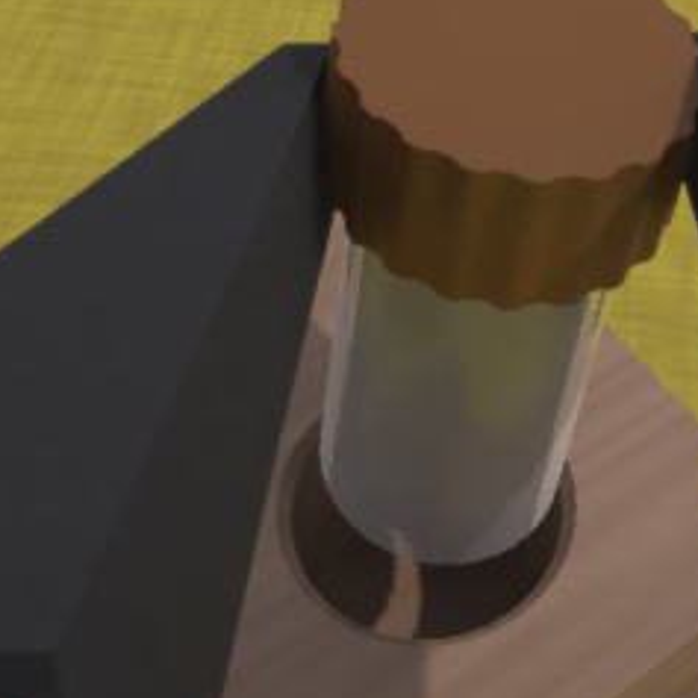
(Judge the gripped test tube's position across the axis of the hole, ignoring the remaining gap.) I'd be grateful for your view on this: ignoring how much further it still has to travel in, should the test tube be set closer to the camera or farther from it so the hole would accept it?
closer

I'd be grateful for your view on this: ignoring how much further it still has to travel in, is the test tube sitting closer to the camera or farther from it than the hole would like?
farther

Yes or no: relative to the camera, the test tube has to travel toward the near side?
Yes

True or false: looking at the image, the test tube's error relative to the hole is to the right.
True

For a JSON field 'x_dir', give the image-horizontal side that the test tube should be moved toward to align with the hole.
left

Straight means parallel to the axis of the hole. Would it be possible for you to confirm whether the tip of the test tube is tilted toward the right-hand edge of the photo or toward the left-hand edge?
It is tilted toward the left-hand edge.

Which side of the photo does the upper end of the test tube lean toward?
The right.
